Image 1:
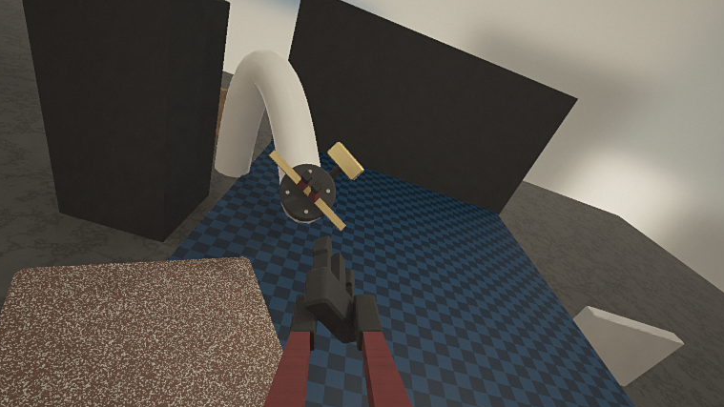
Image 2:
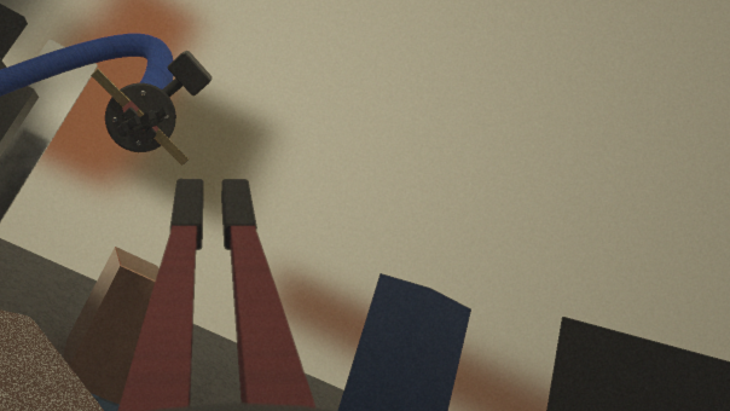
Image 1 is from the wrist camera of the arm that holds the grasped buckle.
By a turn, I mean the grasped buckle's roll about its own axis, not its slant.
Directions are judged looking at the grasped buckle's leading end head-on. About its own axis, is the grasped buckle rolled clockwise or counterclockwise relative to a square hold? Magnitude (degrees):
Clockwise, 25.0°

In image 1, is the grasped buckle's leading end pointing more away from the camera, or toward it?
Away
